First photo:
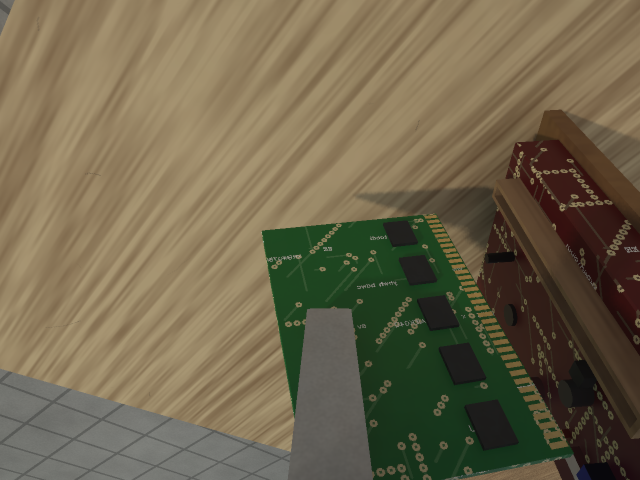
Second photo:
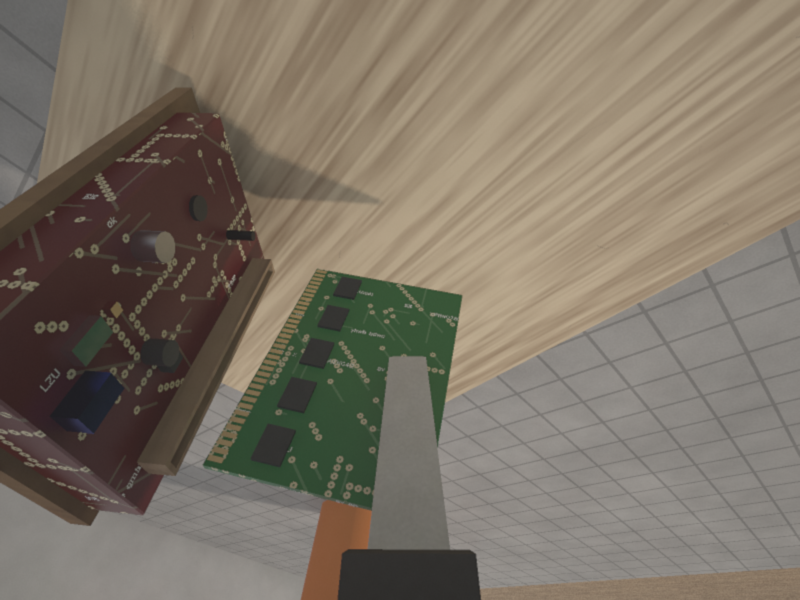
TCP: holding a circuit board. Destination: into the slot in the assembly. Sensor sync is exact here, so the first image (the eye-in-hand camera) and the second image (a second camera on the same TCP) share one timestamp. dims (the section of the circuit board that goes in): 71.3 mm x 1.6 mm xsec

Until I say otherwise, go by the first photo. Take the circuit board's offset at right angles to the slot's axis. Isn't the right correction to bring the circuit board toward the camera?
Yes

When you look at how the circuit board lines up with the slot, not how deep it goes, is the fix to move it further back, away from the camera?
No

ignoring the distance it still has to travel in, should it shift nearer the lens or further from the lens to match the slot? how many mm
nearer the lens, 2 mm

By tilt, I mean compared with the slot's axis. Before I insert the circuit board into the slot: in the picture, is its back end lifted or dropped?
Dropped

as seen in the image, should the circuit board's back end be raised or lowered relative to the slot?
it should be raised.

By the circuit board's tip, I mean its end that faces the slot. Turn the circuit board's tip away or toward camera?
toward

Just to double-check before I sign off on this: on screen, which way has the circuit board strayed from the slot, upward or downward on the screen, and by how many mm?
Downward, 6 mm
